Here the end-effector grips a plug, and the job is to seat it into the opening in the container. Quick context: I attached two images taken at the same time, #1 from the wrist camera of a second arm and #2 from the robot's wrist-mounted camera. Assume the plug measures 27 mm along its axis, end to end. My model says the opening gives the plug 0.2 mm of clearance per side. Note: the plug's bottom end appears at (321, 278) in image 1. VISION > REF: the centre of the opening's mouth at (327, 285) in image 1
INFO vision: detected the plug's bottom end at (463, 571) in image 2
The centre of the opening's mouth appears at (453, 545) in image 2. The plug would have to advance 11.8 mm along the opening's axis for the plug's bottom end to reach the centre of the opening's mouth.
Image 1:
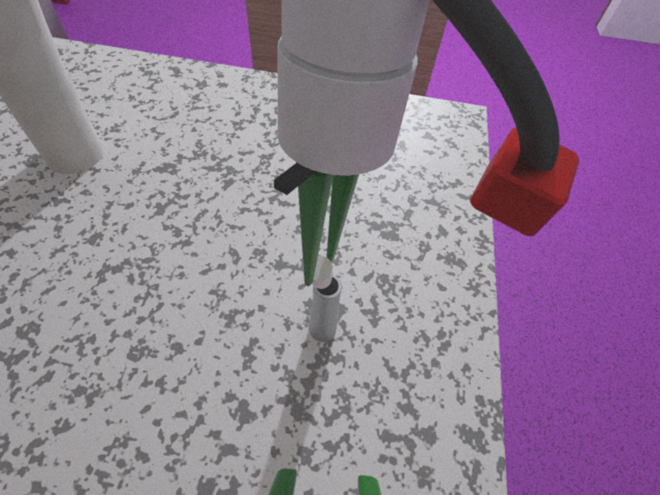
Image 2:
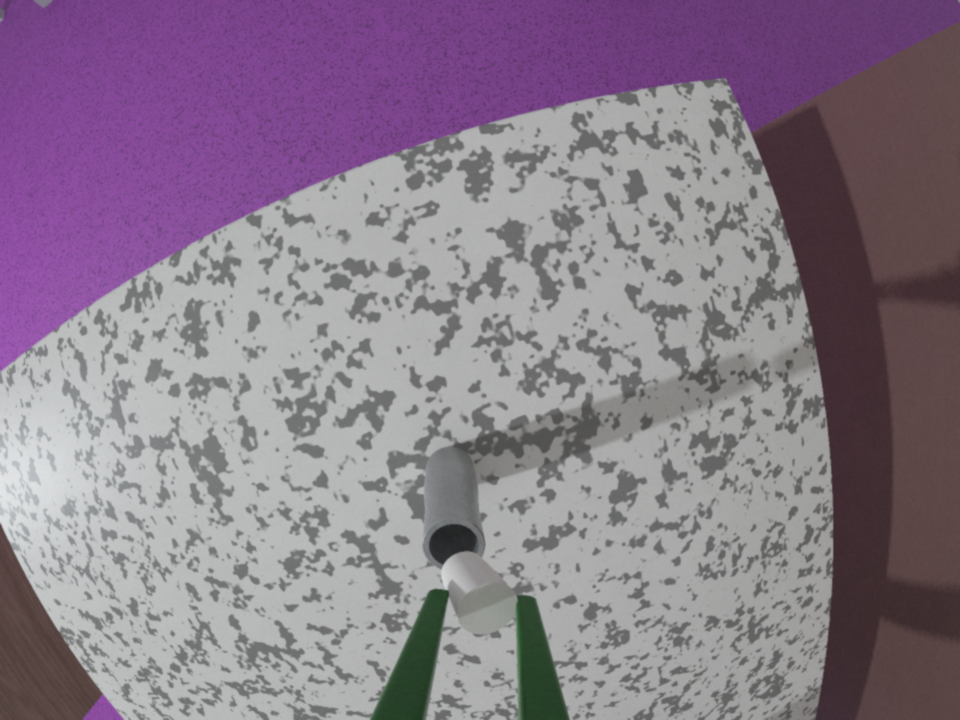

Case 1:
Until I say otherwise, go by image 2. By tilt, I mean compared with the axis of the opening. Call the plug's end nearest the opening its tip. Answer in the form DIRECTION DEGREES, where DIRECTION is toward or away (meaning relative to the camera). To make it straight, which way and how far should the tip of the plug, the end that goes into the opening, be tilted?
toward 2
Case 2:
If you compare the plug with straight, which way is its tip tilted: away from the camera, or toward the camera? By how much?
Away from the camera, 2 degrees
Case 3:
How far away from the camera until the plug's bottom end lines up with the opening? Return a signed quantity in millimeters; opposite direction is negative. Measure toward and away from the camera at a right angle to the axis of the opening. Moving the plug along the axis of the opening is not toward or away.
-5
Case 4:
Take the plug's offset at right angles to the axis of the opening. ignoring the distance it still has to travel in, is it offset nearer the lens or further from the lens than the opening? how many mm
further from the lens, 5 mm
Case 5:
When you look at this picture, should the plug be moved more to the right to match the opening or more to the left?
left
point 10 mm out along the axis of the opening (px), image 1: (328, 279)
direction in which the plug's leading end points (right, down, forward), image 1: [0.04, 0.36, 0.93]
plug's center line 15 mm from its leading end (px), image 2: (476, 591)
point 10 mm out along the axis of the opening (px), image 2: (454, 558)
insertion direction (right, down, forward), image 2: [-0.08, -0.09, 0.99]
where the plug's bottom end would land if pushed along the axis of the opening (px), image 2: (462, 556)
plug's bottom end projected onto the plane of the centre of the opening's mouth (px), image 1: (320, 285)
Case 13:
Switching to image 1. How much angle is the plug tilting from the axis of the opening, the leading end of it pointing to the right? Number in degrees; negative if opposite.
4
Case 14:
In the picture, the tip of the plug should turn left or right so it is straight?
left
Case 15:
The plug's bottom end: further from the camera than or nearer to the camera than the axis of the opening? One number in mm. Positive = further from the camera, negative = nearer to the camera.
-1
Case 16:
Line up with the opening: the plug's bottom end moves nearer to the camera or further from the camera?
further
